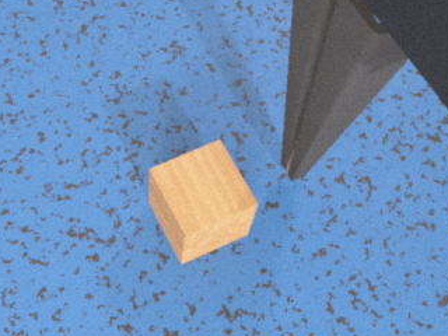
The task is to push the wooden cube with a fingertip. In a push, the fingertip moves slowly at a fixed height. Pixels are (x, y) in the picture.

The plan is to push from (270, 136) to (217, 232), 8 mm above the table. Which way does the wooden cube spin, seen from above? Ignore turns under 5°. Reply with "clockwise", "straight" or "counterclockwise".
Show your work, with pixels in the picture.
In the picture, it goes mostly down.
The center of mass is at (200, 203). Projected to the push's height, it's at (199, 209).
The push's line passes right of the center of mass.
Pushing down, right of the center of mass, turns it clockwise.
Answer: clockwise
